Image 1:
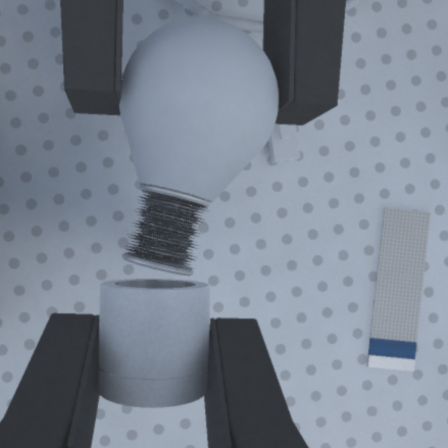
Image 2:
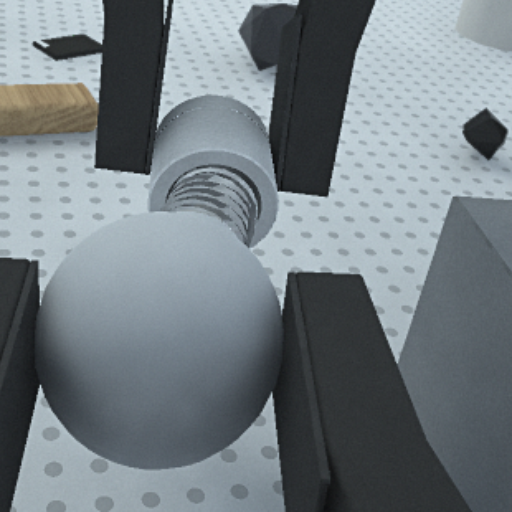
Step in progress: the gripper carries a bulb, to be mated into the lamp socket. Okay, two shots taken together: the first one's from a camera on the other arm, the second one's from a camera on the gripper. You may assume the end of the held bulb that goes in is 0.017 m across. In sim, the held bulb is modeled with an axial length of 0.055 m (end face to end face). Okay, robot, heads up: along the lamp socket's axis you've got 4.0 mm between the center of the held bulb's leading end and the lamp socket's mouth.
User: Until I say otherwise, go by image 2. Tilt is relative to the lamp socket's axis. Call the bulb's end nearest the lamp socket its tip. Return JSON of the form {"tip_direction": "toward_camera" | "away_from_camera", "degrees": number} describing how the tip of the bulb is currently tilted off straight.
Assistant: {"tip_direction": "away_from_camera", "degrees": 2.6}
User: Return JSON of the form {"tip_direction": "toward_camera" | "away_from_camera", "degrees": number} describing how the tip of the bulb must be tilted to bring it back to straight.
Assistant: {"tip_direction": "toward_camera", "degrees": 2.6}
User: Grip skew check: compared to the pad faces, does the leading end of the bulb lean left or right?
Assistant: right
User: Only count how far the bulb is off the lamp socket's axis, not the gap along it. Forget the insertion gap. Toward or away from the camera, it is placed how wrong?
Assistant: Too much toward the camera
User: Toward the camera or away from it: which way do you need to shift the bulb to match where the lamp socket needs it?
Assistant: Away
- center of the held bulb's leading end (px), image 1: (157, 266)
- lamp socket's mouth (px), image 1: (155, 283)
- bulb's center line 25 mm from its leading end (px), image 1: (184, 158)
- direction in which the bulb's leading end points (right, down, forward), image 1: [-0.24, 0.97, -0.02]
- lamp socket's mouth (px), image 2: (213, 206)
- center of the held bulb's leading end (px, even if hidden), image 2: (214, 205)
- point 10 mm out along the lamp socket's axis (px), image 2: (214, 236)
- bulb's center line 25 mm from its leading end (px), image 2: (182, 283)
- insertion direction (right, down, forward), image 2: [-0.04, -0.44, 0.90]
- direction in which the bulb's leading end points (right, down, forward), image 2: [0.18, -0.39, 0.90]
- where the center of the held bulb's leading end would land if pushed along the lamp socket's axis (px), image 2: (214, 194)
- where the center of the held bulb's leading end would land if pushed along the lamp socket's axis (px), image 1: (156, 285)
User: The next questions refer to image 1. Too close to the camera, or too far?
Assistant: Too close.
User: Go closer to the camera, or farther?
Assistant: Farther.
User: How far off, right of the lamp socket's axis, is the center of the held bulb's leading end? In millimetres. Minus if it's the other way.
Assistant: 0.2
